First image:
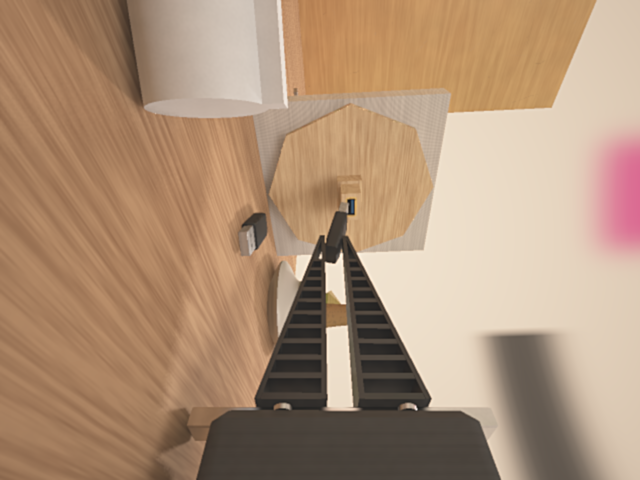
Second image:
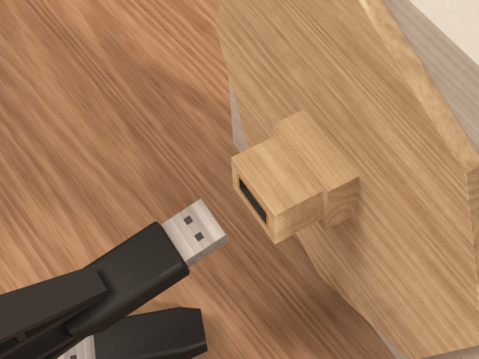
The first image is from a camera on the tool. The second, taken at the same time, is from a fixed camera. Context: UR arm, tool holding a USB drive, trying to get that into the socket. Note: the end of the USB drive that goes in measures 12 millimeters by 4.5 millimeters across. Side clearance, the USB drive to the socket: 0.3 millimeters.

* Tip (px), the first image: x=344, y=210
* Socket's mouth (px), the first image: x=351, y=207
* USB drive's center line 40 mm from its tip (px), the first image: x=331, y=251
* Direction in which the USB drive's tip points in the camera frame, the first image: [0.21, -0.59, 0.78]
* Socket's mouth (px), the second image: x=252, y=200
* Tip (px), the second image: x=215, y=219
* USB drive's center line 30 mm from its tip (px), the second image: x=110, y=288
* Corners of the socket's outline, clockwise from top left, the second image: x=239, y=176, x=266, y=213, x=266, y=225, x=239, y=188
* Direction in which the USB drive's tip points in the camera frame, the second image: [0.83, -0.54, 0.10]
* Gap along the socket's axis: 9 mm
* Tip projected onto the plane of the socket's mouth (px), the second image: x=246, y=203
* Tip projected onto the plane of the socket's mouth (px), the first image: x=343, y=203
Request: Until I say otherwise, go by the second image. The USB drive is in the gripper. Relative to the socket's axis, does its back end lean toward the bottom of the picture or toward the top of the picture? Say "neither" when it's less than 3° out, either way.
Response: Down
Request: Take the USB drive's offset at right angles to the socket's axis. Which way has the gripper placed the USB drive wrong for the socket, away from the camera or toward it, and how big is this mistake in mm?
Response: Away from the camera, 6 mm.
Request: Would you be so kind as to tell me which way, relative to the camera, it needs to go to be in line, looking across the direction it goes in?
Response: Toward the camera
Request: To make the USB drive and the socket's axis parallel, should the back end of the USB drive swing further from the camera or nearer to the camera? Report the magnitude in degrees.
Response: Nearer, 10.5°
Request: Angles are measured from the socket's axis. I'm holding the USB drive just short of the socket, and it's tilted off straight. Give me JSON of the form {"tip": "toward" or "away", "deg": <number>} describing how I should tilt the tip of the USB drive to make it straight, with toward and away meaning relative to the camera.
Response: {"tip": "away", "deg": 10.5}
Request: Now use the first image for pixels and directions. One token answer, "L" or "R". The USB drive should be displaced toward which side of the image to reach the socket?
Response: R
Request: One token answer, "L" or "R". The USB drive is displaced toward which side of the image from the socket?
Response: L
